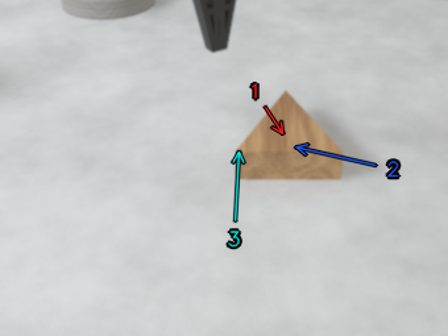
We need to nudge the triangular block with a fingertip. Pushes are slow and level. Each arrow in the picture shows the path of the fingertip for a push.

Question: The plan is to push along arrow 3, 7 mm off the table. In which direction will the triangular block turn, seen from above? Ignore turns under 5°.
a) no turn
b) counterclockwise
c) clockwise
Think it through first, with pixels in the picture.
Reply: The push goes from (235, 220) to (239, 152).
In the picture, it goes mostly up.
The center of mass is at (287, 142). Projected to the push's height, it's at (287, 147).
The push's line passes left of the center of mass.
Pushing up, left of the center of mass, turns it clockwise.
Answer: c
